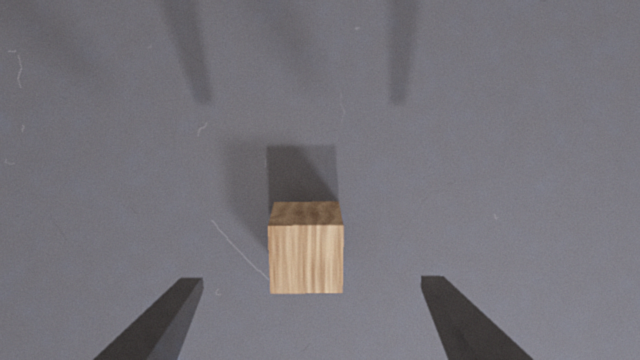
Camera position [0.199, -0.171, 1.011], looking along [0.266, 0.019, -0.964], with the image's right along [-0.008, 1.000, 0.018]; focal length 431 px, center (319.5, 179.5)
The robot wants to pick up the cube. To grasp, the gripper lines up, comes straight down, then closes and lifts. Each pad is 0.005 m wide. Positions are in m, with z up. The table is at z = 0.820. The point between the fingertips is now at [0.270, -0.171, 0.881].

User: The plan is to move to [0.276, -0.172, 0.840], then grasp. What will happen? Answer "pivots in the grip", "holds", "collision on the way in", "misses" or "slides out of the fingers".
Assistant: holds

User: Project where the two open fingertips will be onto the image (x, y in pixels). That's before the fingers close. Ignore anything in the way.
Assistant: [223, 246] and [393, 245]

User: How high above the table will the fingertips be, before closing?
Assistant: 0.020 m

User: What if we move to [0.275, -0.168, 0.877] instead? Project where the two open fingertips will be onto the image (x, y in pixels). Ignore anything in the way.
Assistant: [215, 290] and [425, 288]

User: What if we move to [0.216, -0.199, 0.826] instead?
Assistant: [158, 102] and [331, 102]
